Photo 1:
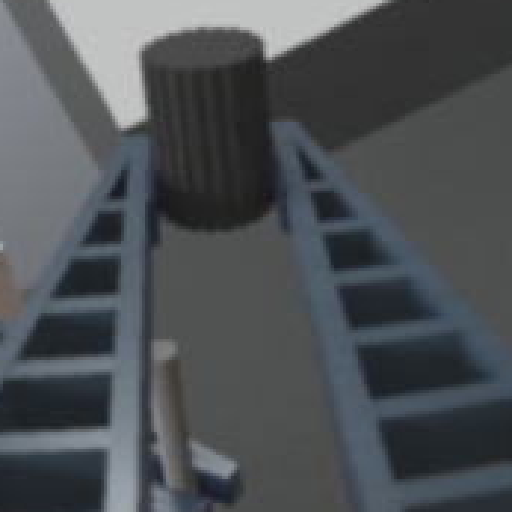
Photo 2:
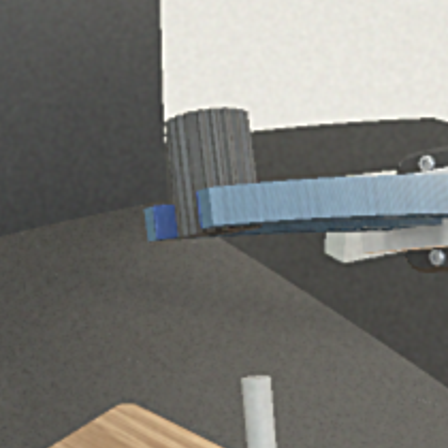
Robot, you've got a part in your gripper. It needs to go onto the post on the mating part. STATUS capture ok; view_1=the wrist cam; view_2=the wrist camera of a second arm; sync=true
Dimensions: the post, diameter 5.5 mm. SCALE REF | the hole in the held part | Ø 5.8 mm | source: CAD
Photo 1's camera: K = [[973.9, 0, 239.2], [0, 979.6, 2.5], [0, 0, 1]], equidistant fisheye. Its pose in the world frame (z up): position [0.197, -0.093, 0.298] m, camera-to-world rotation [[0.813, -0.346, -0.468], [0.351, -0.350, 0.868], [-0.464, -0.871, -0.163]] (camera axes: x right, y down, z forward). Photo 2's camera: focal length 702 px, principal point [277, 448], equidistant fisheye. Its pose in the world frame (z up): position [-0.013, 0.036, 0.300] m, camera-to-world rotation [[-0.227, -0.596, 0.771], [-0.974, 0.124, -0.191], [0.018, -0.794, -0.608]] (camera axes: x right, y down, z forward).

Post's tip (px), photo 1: [159, 350]
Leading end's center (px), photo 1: [217, 203]
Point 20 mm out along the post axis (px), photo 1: [144, 250]
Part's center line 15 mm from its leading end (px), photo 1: [207, 107]
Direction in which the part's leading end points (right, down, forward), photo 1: [0.08, 0.95, 0.30]
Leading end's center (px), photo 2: [220, 232]
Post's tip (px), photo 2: [255, 377]
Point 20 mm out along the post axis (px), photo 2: [246, 271]
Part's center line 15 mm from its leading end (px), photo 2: [211, 159]
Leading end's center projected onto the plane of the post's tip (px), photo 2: [232, 373]
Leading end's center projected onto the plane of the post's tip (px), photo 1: [233, 354]
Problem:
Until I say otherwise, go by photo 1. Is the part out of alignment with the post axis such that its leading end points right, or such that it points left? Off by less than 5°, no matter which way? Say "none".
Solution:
none
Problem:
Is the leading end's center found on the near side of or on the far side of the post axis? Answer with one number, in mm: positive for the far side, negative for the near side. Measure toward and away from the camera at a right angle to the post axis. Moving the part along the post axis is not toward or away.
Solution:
-3.1
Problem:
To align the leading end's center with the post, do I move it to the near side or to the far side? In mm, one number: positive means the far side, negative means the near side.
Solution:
3.1
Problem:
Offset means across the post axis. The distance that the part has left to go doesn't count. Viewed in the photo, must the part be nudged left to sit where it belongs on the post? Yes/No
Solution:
Yes
